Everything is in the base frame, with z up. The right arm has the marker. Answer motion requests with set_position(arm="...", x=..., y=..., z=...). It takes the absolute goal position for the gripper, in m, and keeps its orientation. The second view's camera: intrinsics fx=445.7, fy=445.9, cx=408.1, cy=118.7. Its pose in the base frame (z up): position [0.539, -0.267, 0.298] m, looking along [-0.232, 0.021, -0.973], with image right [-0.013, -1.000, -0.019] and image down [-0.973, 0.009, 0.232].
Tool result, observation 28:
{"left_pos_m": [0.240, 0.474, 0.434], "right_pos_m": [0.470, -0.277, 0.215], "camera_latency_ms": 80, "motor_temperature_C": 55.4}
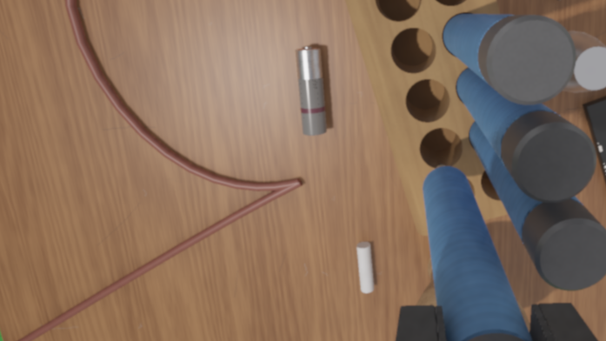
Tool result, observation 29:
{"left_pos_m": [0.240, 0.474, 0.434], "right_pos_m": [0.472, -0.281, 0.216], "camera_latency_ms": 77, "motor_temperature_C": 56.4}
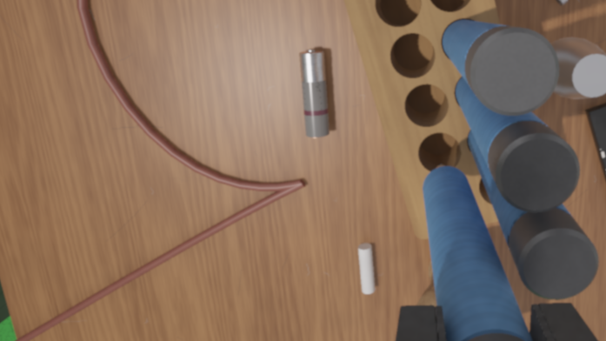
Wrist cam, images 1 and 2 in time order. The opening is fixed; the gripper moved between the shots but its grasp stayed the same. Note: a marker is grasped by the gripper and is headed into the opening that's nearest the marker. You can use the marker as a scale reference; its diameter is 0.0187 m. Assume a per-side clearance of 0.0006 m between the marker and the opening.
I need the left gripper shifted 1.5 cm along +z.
set_position(arm="left", x=0.240, y=0.474, z=0.449)

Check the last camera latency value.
77 ms
